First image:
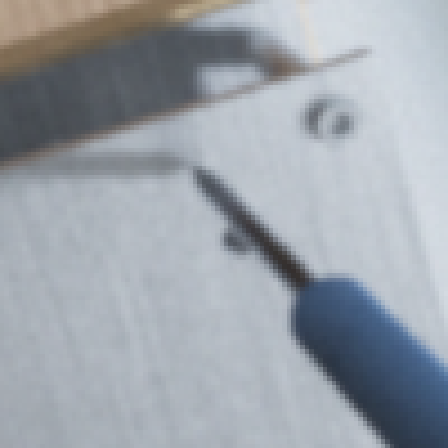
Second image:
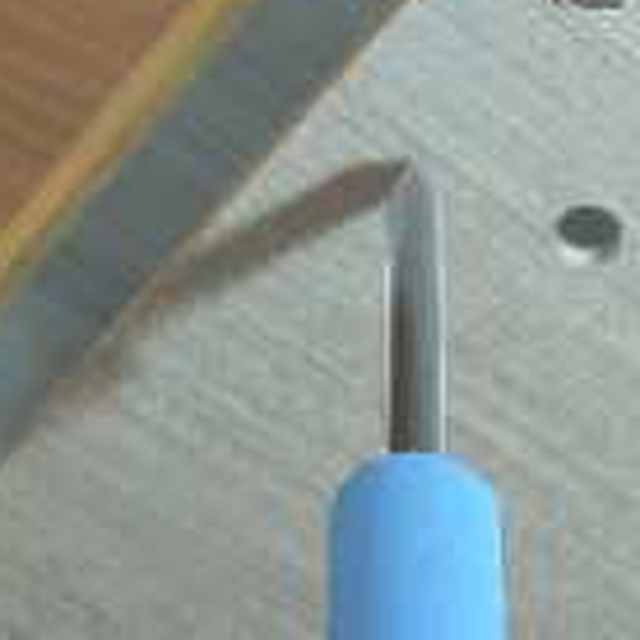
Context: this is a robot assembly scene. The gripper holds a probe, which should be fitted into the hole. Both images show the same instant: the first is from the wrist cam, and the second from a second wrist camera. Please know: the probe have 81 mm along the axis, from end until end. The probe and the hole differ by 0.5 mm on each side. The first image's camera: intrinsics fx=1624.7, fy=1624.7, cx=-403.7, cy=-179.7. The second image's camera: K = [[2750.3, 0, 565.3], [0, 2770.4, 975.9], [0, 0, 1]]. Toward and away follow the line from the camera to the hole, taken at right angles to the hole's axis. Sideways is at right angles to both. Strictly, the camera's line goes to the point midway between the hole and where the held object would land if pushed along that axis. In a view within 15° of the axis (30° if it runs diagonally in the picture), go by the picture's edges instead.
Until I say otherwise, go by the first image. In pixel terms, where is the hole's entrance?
(239,241)
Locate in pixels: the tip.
(193,166)
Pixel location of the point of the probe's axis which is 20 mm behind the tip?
(280,260)
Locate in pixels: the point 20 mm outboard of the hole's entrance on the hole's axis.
(321,346)
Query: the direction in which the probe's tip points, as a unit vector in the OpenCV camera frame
[-0.03, -0.22, 0.98]
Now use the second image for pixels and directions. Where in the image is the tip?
(414,162)
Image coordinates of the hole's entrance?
(587,236)
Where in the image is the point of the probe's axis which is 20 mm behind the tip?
(414,391)
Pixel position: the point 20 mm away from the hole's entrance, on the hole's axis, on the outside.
(591,478)
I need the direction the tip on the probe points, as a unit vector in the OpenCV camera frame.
[-0.04, -0.73, 0.68]
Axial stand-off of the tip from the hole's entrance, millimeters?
0 mm
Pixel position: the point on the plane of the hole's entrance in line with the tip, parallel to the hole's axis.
(414,161)
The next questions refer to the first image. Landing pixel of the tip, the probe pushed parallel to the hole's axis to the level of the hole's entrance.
(192,165)
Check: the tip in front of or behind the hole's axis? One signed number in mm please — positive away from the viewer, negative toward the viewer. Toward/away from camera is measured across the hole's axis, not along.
-10
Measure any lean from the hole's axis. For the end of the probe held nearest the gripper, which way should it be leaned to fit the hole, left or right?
left
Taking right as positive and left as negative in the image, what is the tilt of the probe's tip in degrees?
-3°
